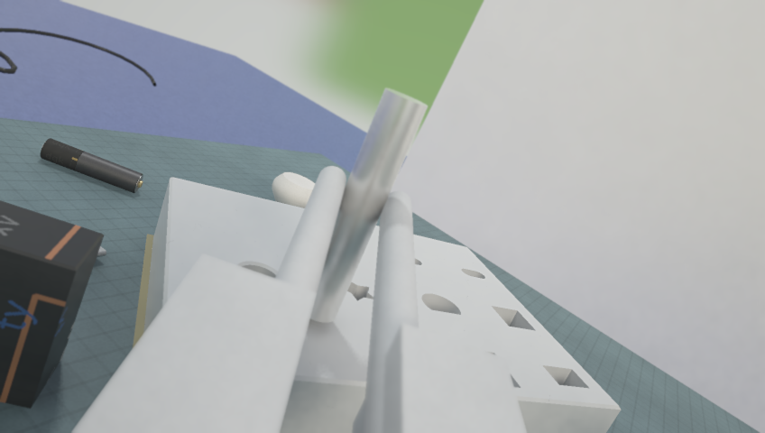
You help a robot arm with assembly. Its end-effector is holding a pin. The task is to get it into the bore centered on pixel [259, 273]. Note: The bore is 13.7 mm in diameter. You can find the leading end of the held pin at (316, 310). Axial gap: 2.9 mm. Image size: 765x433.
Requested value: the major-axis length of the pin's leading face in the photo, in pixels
40
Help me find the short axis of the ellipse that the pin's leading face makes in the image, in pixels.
20
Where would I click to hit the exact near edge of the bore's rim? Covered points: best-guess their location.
(254, 282)
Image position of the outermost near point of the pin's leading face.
(314, 320)
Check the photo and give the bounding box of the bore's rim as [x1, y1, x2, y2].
[238, 262, 279, 284]
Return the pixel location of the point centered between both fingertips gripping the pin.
(364, 194)
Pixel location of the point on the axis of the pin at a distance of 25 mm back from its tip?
(346, 240)
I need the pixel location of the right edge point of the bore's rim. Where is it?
(279, 280)
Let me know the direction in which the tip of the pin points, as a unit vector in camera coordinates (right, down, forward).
[-0.38, 0.88, 0.29]
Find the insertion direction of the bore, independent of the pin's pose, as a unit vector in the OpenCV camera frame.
[-0.37, 0.88, 0.30]
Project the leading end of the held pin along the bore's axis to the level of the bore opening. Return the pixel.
(313, 318)
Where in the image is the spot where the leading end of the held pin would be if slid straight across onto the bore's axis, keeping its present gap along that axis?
(262, 266)
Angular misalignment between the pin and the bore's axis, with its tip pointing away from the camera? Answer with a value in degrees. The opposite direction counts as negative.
0
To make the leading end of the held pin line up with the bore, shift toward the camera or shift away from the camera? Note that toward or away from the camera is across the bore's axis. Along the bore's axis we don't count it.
Away
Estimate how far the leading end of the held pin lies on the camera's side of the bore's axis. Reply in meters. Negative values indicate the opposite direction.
0.0158
